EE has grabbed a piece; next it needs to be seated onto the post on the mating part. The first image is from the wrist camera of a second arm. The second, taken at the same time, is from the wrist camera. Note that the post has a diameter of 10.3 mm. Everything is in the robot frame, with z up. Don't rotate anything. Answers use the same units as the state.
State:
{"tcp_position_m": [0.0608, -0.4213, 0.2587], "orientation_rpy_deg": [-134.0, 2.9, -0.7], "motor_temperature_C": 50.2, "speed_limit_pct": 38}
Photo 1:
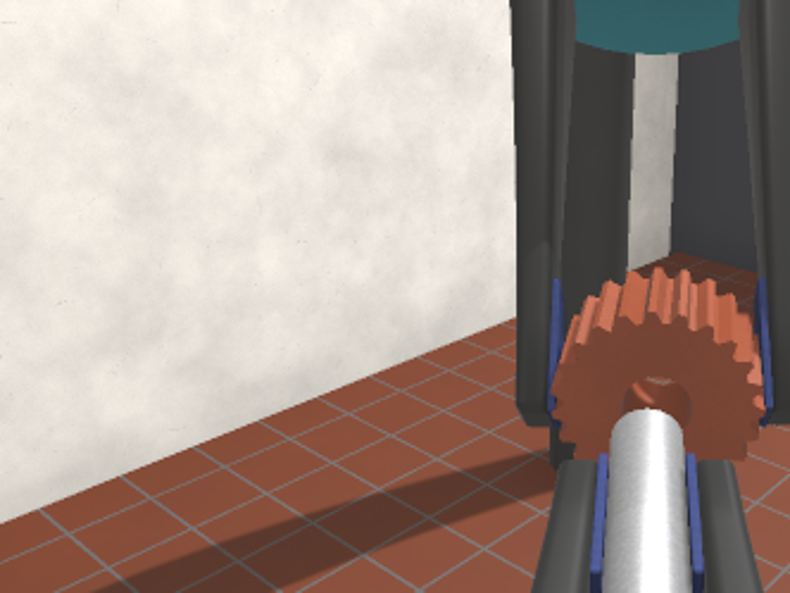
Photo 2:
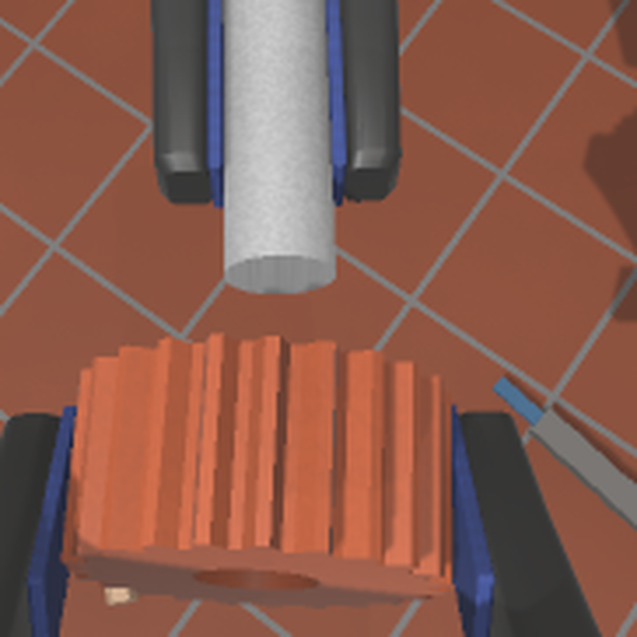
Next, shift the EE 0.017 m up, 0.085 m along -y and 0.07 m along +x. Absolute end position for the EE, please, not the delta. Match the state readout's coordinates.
[0.1308, -0.5063, 0.2757]
